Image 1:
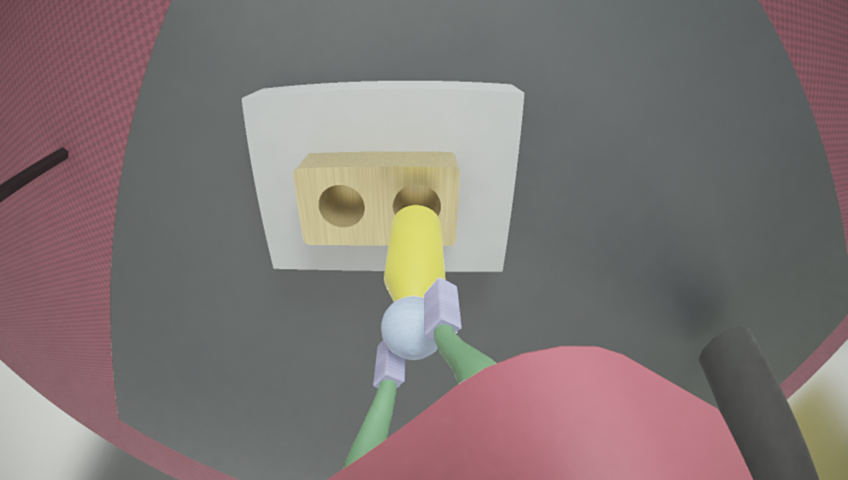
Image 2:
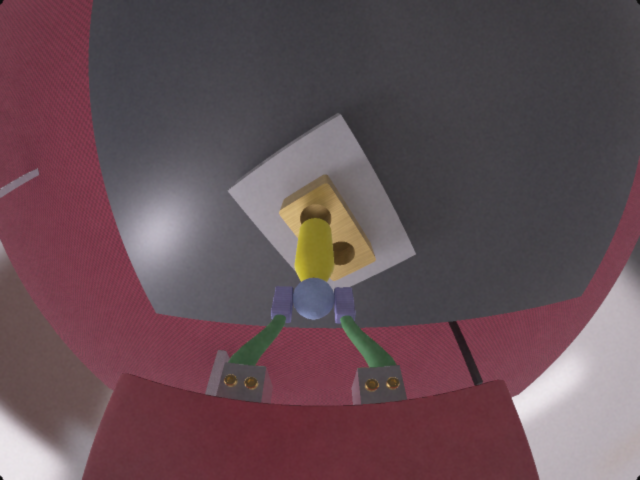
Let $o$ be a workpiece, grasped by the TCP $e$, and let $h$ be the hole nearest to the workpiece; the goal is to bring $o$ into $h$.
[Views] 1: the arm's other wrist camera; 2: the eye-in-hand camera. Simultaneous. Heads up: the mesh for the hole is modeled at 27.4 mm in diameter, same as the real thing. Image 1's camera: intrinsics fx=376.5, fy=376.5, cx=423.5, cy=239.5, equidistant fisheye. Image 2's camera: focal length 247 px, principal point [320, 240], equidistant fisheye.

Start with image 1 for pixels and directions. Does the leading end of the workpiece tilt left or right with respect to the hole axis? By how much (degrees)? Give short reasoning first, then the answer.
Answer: Leading end at [416, 227]
50 mm back along its center line: [414, 289]
If it were straight, that would be at [414, 289]
The difference has a component of 0.0 px left
At about 2.52 px/mm, that's 0.0 / 2.52 = 0.0 mm
Its tail end leans asin(0.0 / 50) = 0° that way
So: 0°
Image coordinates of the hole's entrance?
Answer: [416, 206]
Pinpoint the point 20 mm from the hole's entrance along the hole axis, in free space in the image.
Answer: [416, 224]
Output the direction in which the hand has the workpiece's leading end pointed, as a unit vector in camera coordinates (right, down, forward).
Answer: [0.00, -0.52, 0.85]
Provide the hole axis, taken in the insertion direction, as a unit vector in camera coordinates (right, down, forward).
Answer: [0.00, -0.52, 0.85]
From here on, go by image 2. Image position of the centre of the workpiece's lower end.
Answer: [315, 232]
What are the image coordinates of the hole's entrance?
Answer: [315, 218]
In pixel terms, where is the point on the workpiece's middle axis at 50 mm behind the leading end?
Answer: [314, 273]
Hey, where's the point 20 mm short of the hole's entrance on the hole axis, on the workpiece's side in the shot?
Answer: [315, 230]
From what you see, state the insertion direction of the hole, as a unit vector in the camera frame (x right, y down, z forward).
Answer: [0.00, -0.52, 0.85]
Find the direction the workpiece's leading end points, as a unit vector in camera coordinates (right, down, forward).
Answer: [0.00, -0.52, 0.85]
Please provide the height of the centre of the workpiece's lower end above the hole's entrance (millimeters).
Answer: 23.3 mm
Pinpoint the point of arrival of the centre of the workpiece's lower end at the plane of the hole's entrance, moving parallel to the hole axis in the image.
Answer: [315, 218]
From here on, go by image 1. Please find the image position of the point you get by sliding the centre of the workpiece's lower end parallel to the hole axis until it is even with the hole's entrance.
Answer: [416, 206]
